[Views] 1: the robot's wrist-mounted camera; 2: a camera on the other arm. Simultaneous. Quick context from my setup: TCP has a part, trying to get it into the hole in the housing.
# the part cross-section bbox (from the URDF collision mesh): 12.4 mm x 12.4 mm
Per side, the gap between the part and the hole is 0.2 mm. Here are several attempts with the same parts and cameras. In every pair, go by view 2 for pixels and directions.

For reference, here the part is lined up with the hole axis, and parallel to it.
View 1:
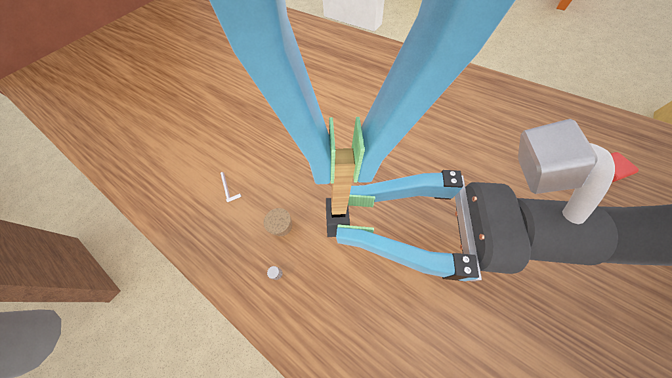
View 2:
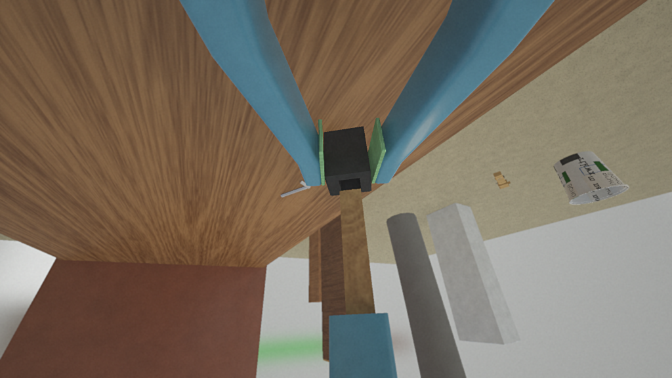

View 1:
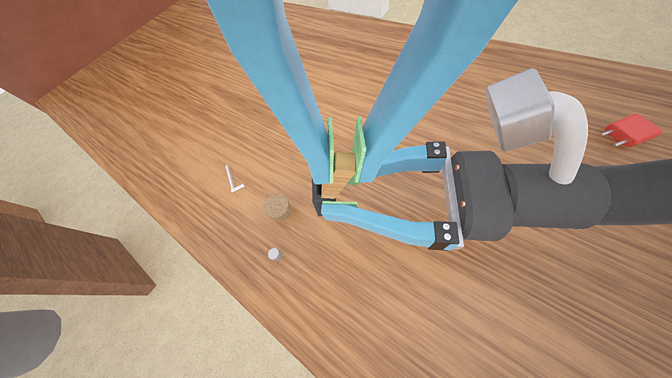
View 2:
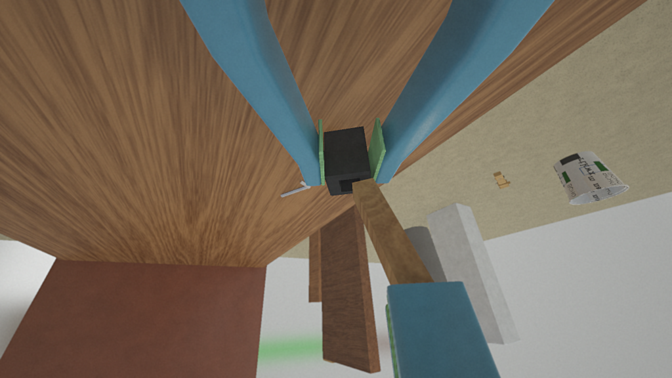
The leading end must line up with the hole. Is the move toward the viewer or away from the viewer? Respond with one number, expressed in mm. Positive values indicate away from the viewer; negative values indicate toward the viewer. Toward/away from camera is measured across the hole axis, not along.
5.3
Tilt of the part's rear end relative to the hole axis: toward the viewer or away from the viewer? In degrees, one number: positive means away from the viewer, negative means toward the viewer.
-13.2
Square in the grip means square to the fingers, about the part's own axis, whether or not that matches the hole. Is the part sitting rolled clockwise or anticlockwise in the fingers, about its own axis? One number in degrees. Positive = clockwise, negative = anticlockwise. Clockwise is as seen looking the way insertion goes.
4.7

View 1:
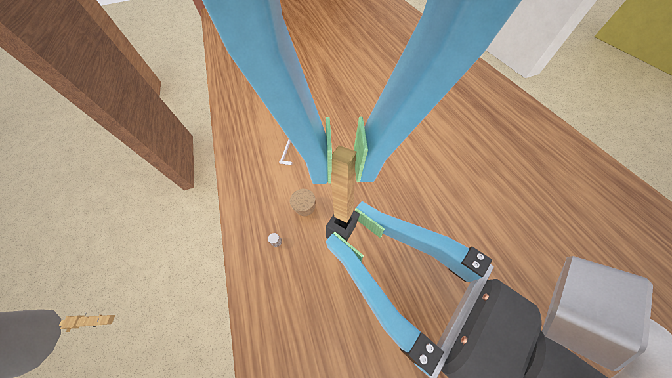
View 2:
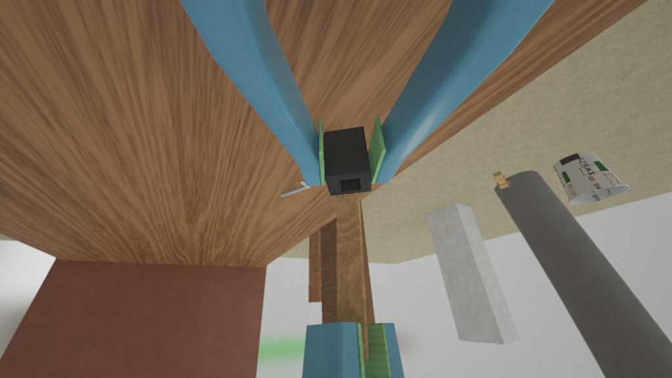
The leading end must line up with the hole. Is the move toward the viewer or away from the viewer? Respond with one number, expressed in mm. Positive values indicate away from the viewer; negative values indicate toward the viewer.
-1.2
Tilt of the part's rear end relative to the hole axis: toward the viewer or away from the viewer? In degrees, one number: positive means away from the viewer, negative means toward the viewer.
6.4
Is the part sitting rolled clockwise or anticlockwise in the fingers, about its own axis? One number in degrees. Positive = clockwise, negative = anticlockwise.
31.9

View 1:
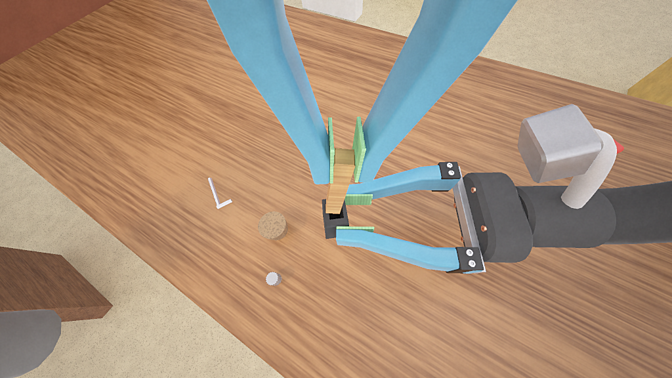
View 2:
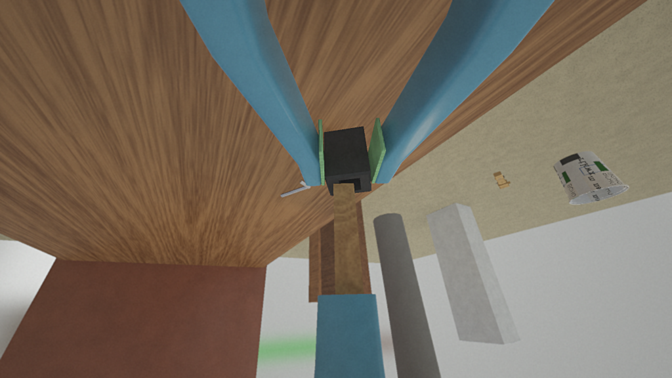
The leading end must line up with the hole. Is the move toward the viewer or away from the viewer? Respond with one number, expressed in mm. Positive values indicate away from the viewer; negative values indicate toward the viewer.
-2.6
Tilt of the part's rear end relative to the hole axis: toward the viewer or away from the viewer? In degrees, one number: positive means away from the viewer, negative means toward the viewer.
-4.1
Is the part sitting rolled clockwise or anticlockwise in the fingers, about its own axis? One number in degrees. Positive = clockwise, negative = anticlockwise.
4.5

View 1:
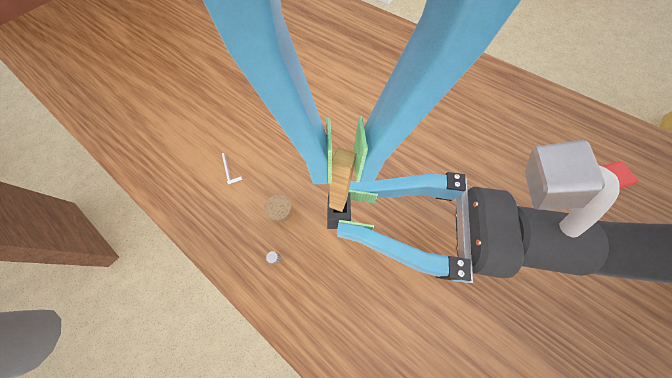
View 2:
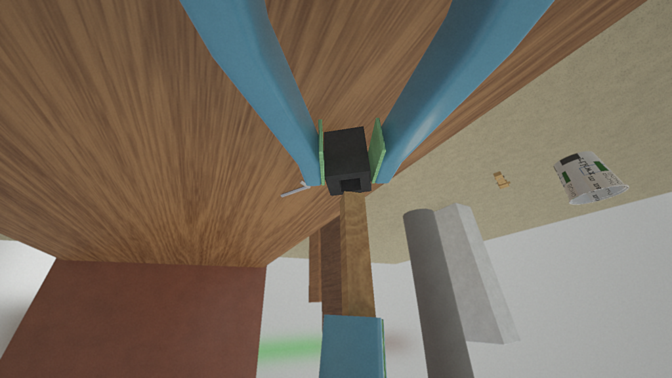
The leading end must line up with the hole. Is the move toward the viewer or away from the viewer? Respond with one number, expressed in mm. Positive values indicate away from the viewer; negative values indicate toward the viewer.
-2.7
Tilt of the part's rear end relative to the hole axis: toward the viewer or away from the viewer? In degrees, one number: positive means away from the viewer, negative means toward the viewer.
1.9
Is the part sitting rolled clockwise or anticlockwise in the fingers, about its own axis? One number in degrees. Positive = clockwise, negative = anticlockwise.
24.2

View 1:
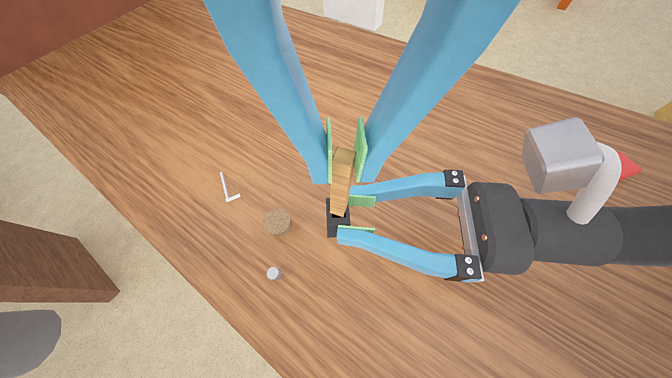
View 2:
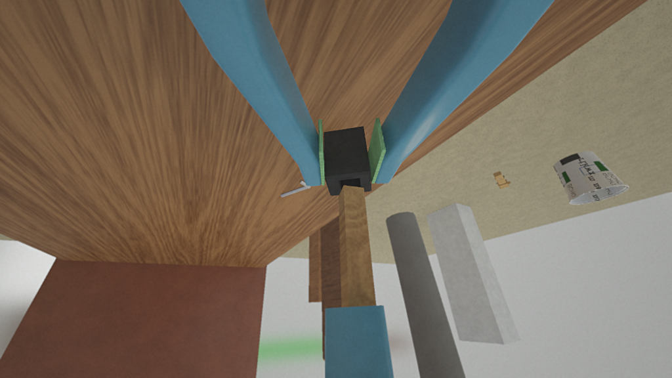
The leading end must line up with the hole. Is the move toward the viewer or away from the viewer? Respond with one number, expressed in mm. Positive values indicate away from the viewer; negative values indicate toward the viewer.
0.0
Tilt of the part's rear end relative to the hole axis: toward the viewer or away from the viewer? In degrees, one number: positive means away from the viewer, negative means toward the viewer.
0.0
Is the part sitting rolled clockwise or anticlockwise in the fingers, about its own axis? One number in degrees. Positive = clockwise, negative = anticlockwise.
22.4
